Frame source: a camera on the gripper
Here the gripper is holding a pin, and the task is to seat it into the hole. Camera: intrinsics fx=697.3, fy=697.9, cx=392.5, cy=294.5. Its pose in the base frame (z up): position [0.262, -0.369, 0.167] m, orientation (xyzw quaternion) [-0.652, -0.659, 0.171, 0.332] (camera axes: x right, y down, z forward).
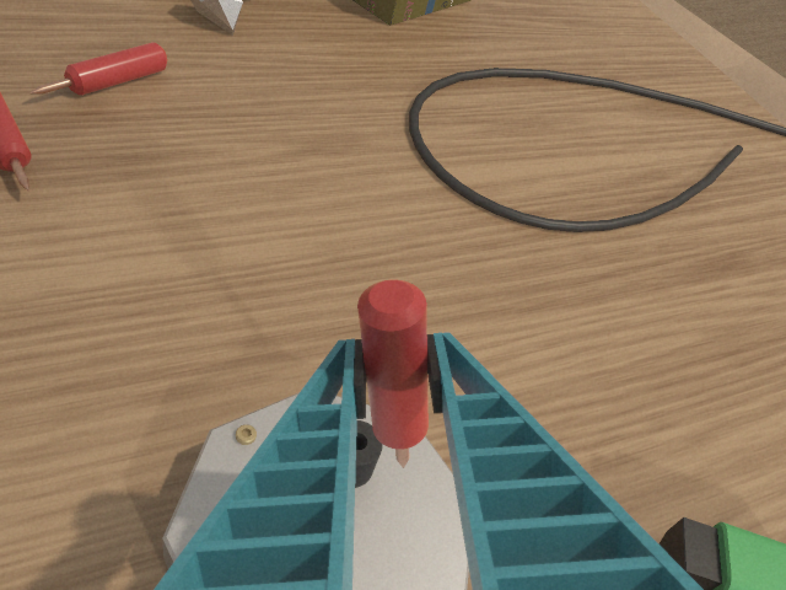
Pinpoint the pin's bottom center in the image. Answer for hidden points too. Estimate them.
x=403, y=467
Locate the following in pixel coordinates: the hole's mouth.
x=358, y=441
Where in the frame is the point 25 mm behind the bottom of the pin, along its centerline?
x=398, y=403
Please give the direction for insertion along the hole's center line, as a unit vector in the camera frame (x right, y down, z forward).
[-0.21, 0.66, 0.72]
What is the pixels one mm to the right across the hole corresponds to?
4.3
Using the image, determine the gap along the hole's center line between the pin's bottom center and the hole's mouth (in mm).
7 mm
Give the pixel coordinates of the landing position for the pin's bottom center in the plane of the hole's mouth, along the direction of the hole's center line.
x=396, y=481
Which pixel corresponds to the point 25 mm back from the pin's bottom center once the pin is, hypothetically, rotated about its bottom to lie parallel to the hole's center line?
x=432, y=405
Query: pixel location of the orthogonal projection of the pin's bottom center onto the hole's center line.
x=363, y=426
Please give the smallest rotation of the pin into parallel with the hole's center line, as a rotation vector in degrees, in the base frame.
[-15, 1, 0]
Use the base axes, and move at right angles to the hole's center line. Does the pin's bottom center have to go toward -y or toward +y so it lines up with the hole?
-y
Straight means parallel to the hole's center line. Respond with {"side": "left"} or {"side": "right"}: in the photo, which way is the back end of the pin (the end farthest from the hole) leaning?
{"side": "left"}
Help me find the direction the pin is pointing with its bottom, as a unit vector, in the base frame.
[0.02, 0.26, -0.97]
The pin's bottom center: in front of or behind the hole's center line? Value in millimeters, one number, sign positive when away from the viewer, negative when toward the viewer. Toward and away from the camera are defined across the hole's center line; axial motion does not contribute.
-6
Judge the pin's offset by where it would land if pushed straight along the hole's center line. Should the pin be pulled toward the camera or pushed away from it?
pushed
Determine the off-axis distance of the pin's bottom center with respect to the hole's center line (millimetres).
13 mm
